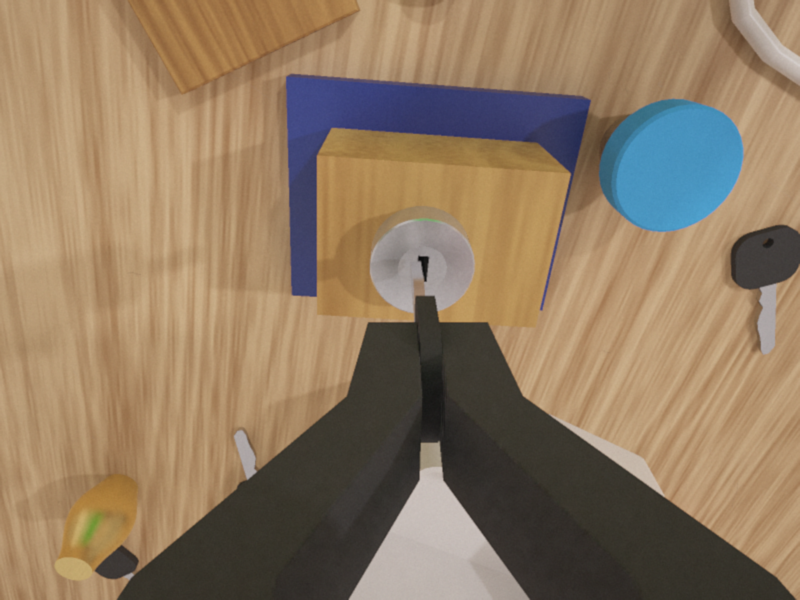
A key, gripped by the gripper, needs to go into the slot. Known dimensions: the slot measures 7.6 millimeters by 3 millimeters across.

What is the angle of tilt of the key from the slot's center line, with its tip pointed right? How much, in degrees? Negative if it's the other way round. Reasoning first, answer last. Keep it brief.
Tip at (415, 265)
50 mm back along its center line: (428, 384)
If it were straight, that would be at (425, 386)
The difference has a component of 2.8 px right
At about 5.77 px/mm, that's 2.8 / 5.77 = 0.5 mm
Its tail end leans asin(0.5 / 50) = 1° that way, so its tip points left
Final answer: -1
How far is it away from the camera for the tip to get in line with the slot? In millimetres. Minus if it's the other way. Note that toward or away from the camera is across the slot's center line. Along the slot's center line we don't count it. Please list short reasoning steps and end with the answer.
Tip at (415, 265), slot at (422, 269)
Gap along the axis ≈ 3.6 mm
Pushed straight in, it lands at (414, 259)
Its miss has a component of 10.4 px toward the camera
Scale that way ≈ 3.45 px/mm
Offset = 10.4 / 3.45 = 3.0 mm
Final answer: 3.0
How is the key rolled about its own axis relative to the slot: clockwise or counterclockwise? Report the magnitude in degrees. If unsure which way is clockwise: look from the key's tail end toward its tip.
4° counterclockwise
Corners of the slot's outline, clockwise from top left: (417, 255), (429, 256), (426, 282), (415, 281)
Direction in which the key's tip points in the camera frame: [-0.02, -0.47, 0.88]
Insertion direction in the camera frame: [-0.01, -0.47, 0.88]
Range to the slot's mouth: 14.1 cm
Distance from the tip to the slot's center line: 3.5 mm
